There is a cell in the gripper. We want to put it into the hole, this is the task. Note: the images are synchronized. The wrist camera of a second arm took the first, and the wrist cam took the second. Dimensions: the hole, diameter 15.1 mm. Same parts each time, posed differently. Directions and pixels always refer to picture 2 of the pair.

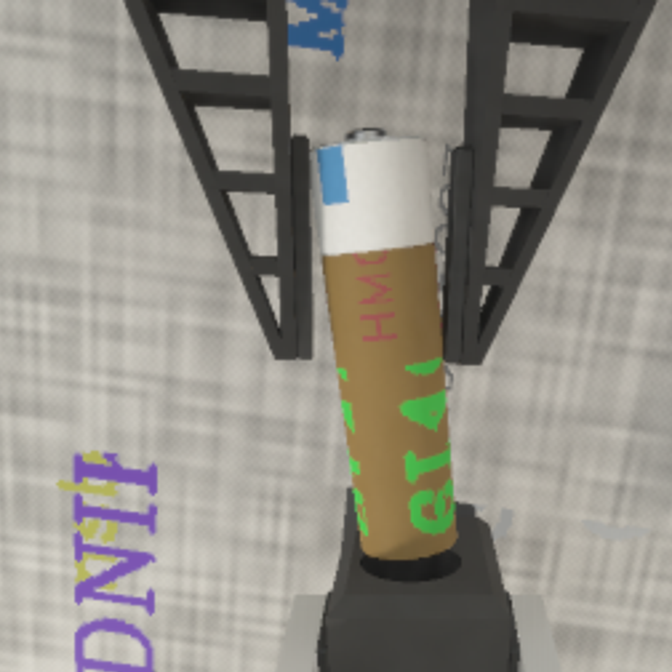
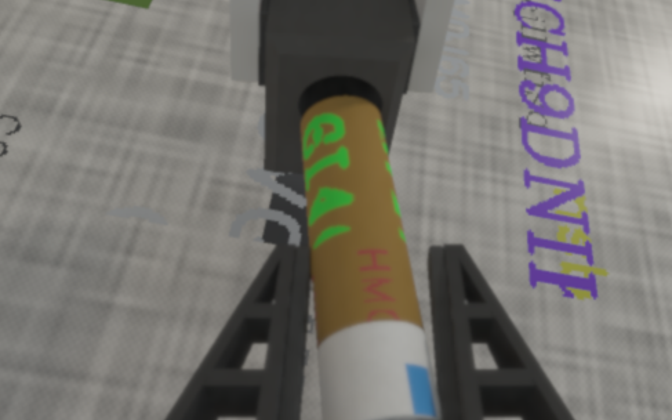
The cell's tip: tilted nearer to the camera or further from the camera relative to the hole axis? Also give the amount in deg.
nearer, 1 degree
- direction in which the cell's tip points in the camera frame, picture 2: [-0.14, -0.67, 0.73]

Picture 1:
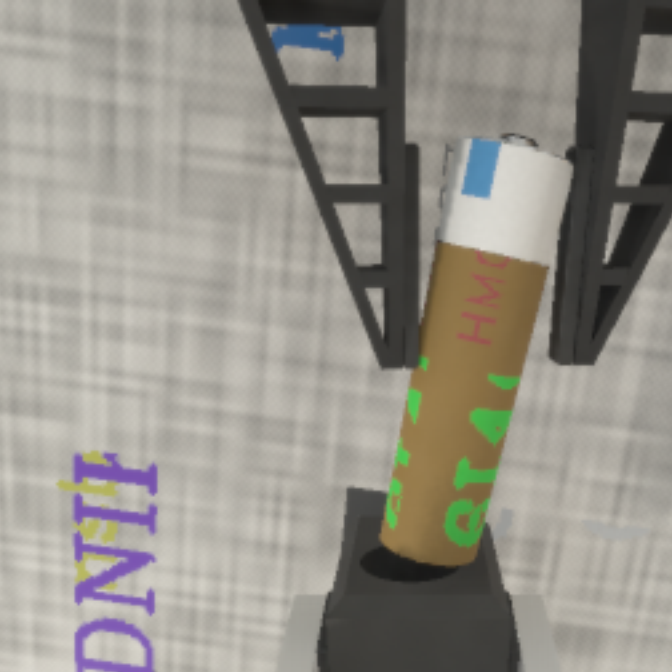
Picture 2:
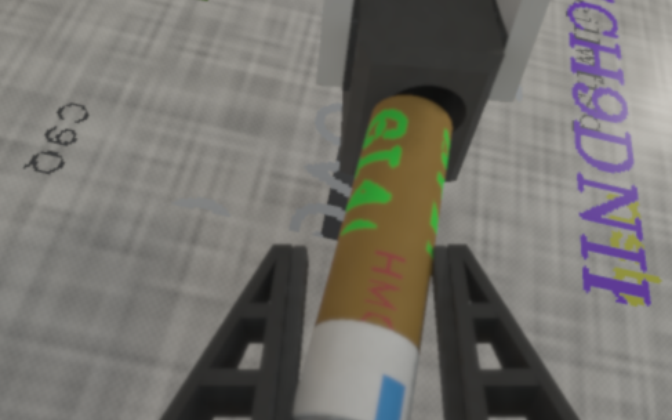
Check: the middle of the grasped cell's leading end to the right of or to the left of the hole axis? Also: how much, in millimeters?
left, 2 mm
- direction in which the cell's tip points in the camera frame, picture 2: [0.20, -0.68, 0.71]

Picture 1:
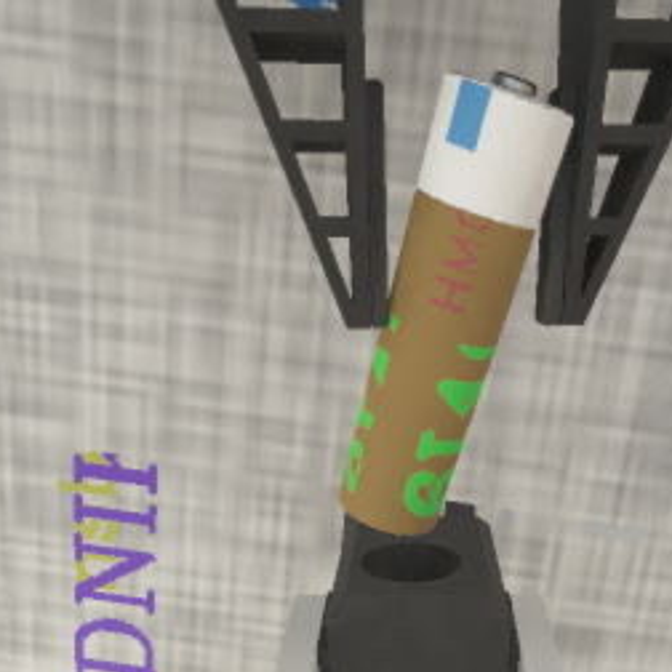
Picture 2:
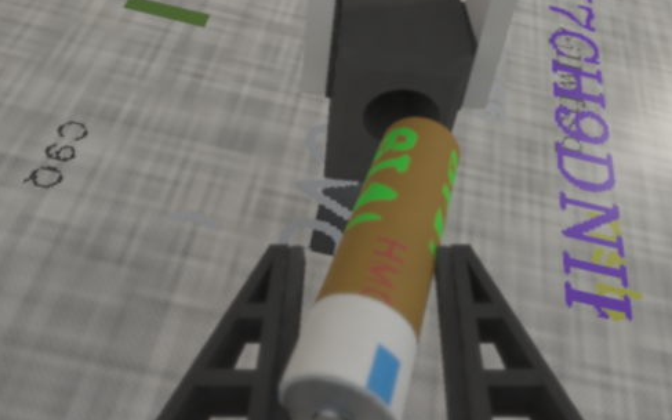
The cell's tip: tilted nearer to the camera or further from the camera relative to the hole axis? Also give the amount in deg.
further, 11 degrees
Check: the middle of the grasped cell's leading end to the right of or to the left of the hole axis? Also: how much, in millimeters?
right, 3 mm
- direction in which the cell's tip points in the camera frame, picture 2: [0.26, -0.48, 0.83]

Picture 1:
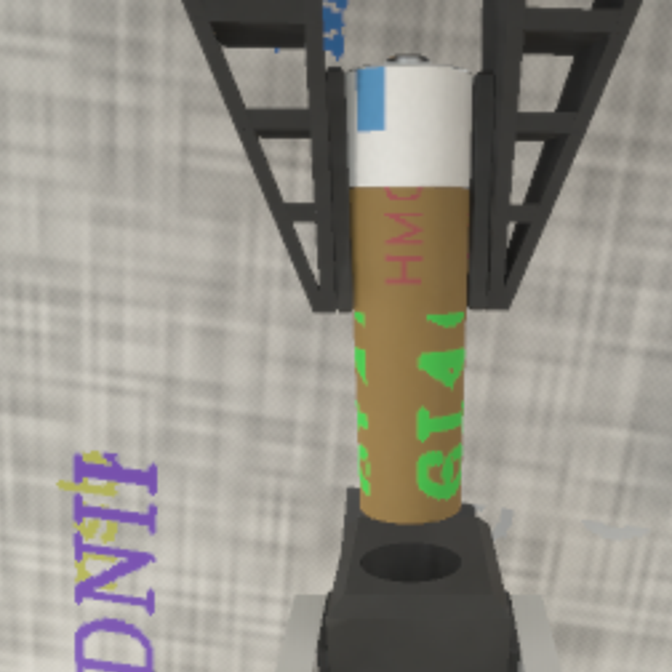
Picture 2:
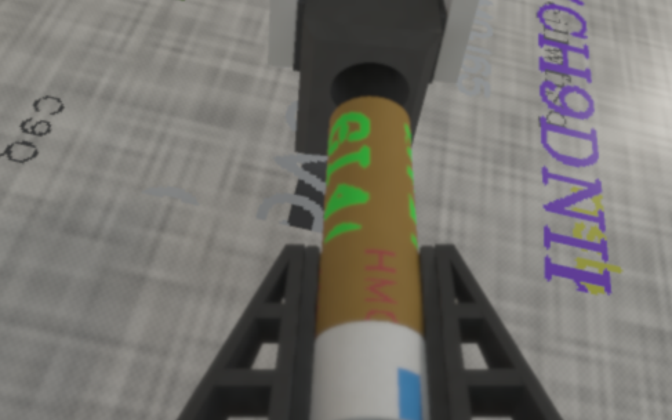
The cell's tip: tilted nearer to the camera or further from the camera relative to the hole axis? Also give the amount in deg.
0 degrees
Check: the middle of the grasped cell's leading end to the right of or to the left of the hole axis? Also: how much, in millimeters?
0 mm
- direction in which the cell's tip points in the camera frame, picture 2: [0.00, -0.67, 0.75]
